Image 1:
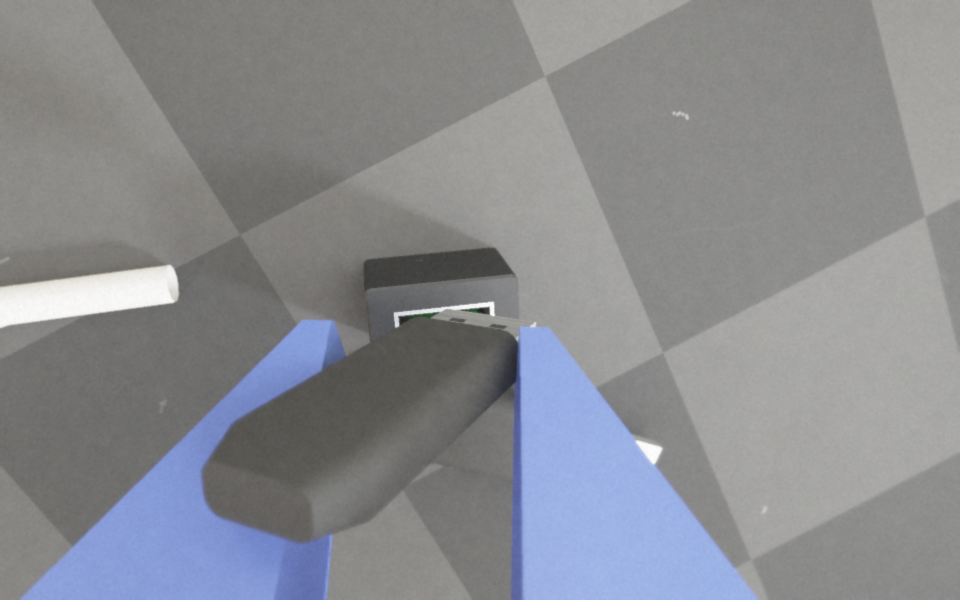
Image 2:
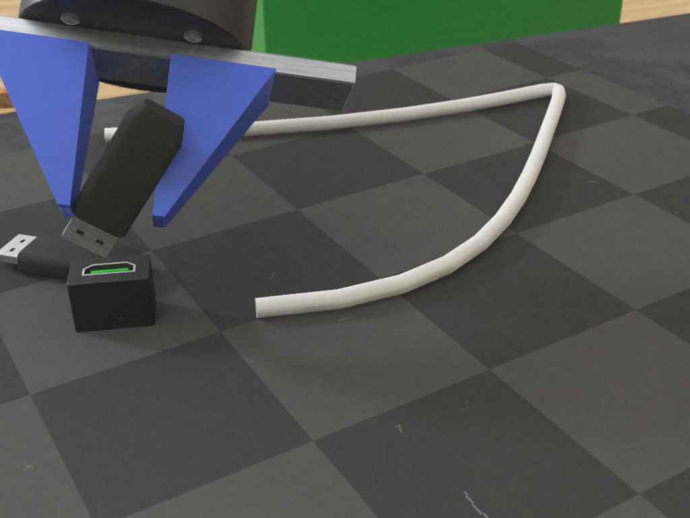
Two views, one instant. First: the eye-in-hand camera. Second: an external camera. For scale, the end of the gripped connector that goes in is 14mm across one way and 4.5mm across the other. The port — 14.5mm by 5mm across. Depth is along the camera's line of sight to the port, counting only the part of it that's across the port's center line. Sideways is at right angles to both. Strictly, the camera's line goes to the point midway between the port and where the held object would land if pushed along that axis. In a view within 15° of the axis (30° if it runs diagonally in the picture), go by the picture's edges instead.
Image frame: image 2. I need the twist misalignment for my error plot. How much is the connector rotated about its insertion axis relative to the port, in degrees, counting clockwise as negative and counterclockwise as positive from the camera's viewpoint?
-3°
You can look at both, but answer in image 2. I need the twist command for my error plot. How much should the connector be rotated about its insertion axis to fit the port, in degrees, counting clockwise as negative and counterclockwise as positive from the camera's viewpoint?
3°
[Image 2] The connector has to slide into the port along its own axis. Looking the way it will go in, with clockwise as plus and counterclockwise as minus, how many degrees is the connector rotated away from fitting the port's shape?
+3°
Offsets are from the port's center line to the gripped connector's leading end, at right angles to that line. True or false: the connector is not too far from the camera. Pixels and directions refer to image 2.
True
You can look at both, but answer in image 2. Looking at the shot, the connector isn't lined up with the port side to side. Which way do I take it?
Right
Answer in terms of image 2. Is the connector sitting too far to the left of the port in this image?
Yes
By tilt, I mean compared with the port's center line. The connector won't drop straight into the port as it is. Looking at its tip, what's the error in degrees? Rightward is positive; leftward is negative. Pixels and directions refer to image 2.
-33°
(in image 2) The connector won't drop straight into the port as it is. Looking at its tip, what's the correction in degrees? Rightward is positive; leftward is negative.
+33°
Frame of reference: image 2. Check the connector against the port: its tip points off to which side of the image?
Left
